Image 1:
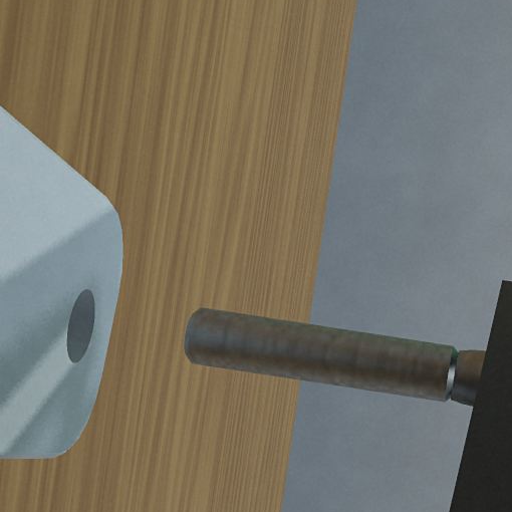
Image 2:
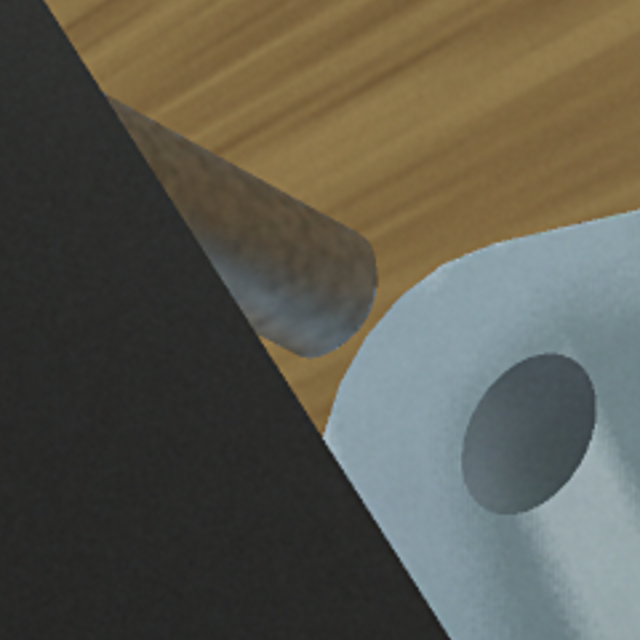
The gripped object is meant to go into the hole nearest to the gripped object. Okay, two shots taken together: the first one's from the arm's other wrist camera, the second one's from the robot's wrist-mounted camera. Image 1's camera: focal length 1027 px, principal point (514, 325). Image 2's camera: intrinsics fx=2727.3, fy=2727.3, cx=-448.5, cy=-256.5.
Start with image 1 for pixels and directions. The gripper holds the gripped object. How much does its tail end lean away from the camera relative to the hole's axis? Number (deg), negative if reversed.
-3
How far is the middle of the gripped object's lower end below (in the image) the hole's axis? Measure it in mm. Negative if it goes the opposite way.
-0.8
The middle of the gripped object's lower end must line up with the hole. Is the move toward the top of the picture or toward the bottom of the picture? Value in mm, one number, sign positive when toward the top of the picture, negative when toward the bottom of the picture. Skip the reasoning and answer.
-0.8
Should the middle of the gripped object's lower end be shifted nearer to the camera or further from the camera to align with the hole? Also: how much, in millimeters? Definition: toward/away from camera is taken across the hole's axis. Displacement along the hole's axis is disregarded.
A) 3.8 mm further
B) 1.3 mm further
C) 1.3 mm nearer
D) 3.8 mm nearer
C
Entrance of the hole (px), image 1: (81, 326)
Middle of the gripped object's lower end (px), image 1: (191, 334)
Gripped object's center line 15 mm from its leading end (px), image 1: (344, 358)
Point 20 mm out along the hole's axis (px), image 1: (291, 358)
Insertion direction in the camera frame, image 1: [-0.98, -0.16, -0.08]
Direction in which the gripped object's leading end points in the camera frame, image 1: [-0.99, -0.15, -0.02]
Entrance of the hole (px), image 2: (527, 433)
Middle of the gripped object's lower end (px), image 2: (337, 299)
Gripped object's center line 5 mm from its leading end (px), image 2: (243, 248)
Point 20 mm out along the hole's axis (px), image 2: (158, 206)
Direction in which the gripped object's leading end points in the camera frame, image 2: [0.84, 0.46, 0.29]
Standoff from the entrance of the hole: 10.0 mm
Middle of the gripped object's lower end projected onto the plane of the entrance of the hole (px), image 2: (515, 409)
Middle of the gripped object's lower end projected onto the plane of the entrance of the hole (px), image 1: (87, 318)
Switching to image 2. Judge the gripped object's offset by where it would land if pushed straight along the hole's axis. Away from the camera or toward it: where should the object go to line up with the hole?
Toward it
